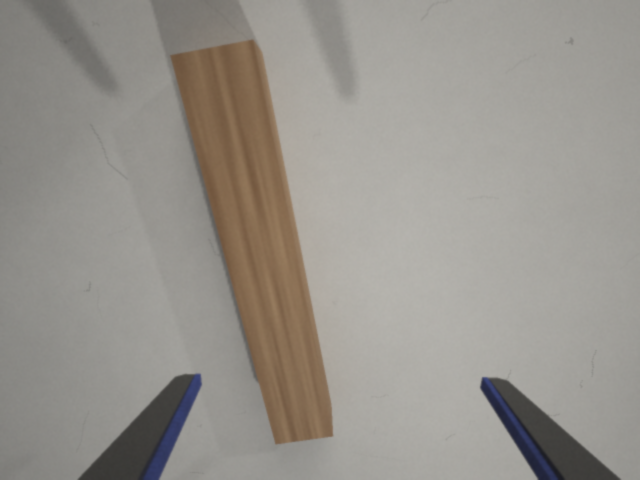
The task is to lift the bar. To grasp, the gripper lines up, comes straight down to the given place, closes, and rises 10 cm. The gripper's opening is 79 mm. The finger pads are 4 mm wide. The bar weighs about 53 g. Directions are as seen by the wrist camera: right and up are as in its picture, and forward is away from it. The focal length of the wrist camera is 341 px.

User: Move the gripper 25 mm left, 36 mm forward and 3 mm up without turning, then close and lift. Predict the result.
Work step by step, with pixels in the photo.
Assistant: Open fingertips: (168, 334) and (372, 337)
Their height above the table: 28 mm
Way in: clear.
Between the pads: nothing. They close 8 mm short of it.
Answer: The fingers miss it, and close on air.
